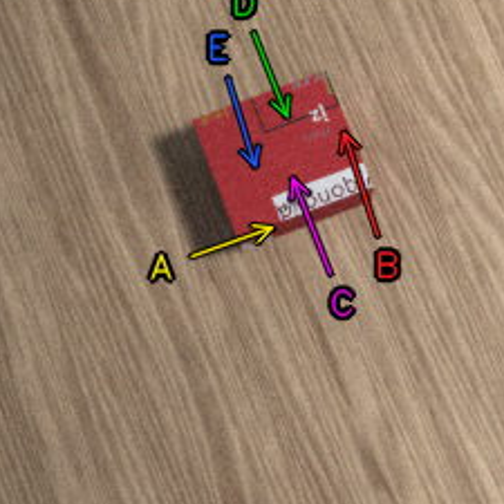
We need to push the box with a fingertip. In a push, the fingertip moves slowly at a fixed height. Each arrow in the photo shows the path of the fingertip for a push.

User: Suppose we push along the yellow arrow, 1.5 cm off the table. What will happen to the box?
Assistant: It slides, and turns counterclockwise by about 15° (seen from above).
